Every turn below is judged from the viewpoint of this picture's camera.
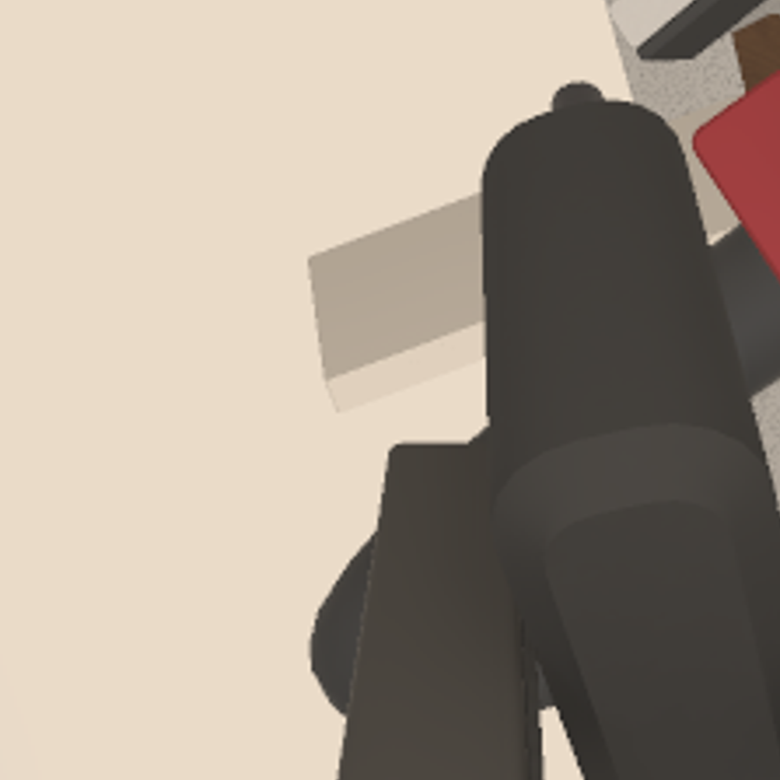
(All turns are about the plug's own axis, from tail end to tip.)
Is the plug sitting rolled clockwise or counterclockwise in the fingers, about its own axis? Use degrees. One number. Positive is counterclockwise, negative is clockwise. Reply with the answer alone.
16

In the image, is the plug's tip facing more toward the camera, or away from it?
Away
